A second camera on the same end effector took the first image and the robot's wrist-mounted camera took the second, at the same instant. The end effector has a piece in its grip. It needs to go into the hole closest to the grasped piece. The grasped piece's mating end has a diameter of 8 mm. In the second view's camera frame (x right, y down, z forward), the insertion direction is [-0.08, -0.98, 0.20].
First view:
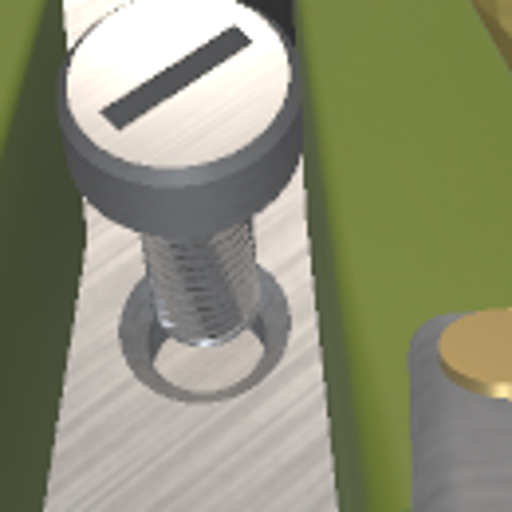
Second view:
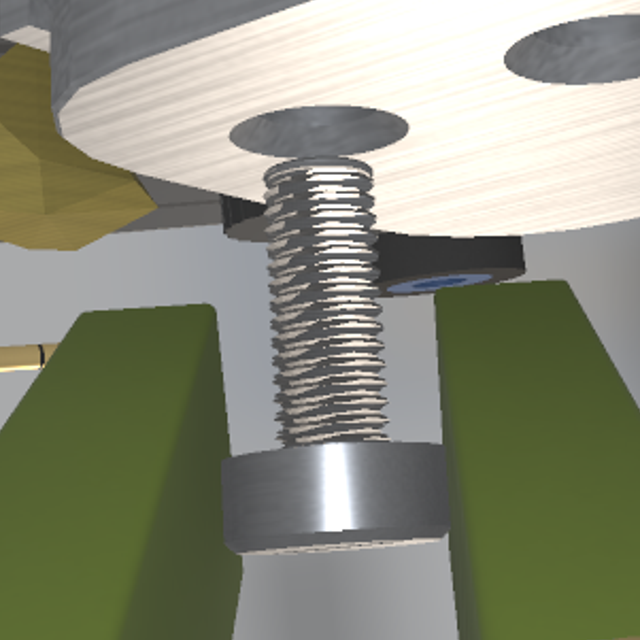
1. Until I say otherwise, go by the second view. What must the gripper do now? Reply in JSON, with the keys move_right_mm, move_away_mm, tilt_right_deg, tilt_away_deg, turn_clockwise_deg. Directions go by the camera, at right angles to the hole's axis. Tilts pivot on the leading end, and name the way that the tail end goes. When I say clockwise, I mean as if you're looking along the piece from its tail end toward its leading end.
{"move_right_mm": 0.2, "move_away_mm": -0.3, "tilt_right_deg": 0, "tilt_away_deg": 0, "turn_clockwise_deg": 0}
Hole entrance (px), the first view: (205, 324)
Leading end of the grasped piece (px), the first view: (206, 301)
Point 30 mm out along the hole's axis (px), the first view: (171, 65)
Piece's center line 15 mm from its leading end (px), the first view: (191, 180)
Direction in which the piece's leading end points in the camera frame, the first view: [0.01, 0.70, 0.72]
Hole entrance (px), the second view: (319, 133)
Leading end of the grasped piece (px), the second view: (318, 171)
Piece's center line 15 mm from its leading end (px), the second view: (330, 383)
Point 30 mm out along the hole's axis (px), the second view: (344, 567)
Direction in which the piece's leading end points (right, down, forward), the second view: [-0.07, -0.98, 0.21]
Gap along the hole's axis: 2.6 mm
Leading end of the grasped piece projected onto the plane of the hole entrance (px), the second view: (316, 134)
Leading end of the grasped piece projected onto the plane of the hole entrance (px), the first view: (208, 320)

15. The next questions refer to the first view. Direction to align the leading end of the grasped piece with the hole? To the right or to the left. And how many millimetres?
0.3 mm left

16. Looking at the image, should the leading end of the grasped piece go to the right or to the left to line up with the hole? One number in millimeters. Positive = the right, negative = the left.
-0.3
